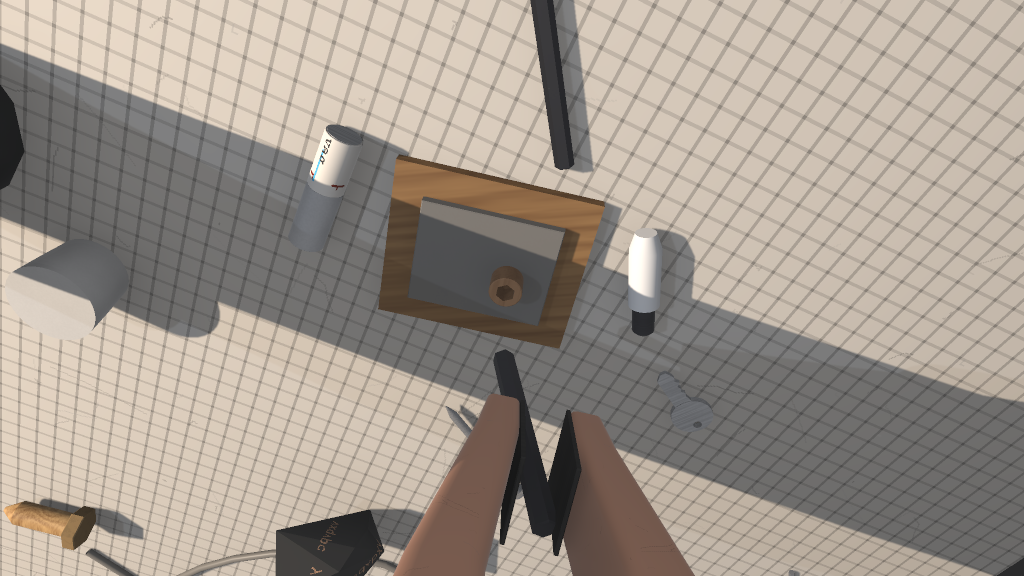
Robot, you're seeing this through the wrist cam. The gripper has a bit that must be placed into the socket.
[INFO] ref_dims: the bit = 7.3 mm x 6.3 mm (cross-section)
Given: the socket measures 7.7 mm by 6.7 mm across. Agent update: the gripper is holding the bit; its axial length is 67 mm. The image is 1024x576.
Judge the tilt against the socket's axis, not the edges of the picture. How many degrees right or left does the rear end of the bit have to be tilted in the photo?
14.8° left.

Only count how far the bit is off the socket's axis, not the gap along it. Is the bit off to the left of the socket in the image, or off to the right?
It's off to the right.

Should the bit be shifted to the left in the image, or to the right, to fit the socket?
It should be shifted to the left.
